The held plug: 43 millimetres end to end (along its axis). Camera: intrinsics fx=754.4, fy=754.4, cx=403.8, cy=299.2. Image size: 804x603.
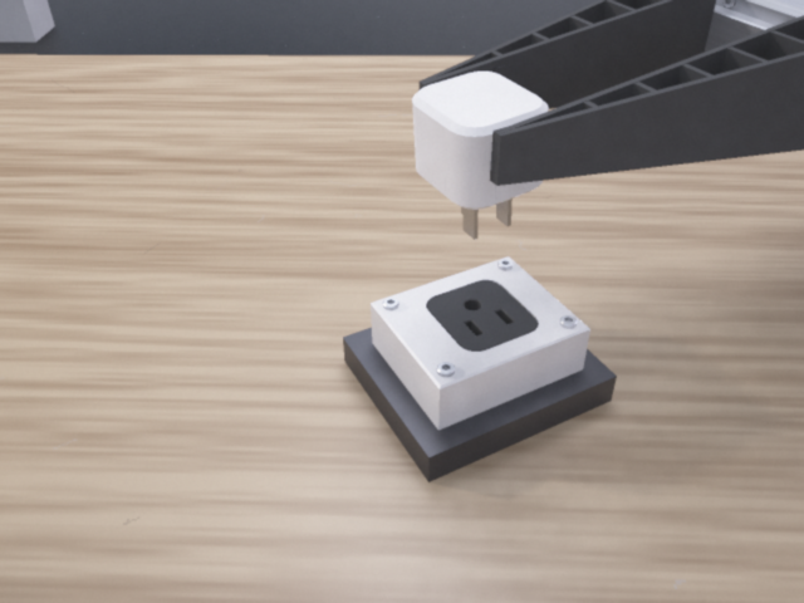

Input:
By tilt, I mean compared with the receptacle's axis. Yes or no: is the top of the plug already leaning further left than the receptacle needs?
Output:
yes

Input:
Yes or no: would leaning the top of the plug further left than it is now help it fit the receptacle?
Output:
no

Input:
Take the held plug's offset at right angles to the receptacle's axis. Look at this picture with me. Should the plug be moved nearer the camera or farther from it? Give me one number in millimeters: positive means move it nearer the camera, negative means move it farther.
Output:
+1.9 mm

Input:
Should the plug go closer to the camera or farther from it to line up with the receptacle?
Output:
Closer

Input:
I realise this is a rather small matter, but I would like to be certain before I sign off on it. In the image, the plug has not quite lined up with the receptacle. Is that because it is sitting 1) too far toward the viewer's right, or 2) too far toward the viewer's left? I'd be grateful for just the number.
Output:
2

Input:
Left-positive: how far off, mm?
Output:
3.0 mm

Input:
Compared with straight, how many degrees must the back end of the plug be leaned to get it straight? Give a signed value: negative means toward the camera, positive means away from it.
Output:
+2°

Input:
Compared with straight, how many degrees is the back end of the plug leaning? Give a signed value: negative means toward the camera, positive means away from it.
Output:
-2°
